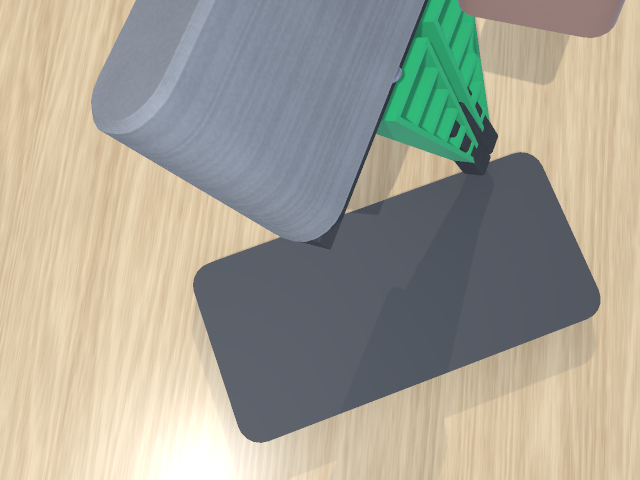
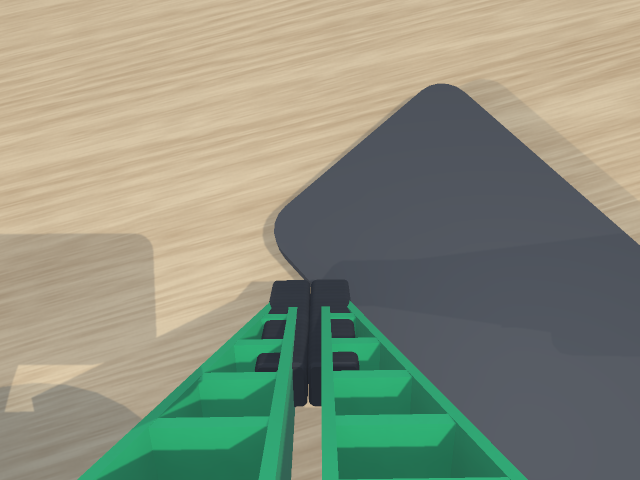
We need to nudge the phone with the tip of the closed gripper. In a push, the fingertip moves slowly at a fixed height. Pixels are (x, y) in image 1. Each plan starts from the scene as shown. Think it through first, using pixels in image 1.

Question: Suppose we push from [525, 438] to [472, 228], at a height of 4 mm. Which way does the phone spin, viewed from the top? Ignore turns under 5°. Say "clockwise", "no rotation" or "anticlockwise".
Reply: Center of mass: [395, 291]
Looking along the push, its line passes 34 mm right of the center of mass.
Pushing on the right turns it counterclockwise.
Answer: anticlockwise

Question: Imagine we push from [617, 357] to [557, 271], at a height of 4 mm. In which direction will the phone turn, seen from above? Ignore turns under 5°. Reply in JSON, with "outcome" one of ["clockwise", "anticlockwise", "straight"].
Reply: Center of mass: [395, 291]
Looking along the push, its line passes 56 mm right of the center of mass.
Pushing on the right turns it counterclockwise.
Answer: {"outcome": "anticlockwise"}
